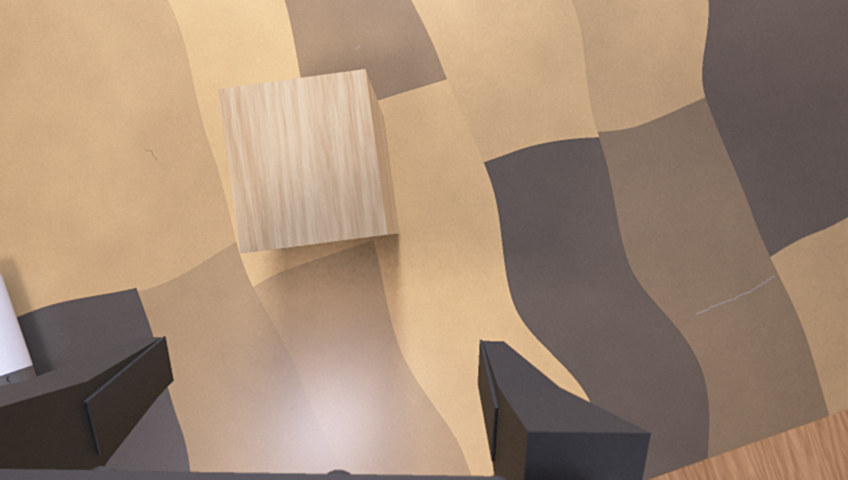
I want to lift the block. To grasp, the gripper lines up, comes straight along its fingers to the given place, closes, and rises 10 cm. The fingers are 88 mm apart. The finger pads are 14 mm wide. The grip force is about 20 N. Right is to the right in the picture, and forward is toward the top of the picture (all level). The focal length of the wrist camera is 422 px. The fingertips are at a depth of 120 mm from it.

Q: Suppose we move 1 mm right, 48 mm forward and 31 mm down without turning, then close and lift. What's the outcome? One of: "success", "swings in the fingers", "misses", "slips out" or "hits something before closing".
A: success

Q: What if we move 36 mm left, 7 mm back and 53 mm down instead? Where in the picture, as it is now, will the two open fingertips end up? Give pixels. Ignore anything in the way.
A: (162, 335) and (374, 337)
